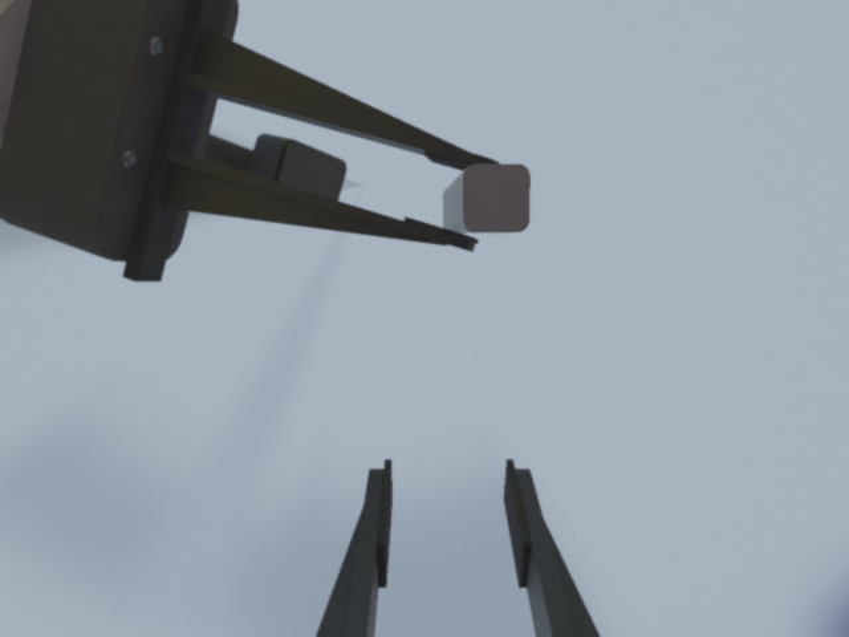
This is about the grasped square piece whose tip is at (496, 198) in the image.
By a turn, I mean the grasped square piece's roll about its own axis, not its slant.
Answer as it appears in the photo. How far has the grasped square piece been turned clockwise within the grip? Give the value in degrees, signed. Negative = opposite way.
-18
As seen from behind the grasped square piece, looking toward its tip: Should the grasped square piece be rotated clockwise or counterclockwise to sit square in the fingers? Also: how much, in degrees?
counterclockwise, 18°
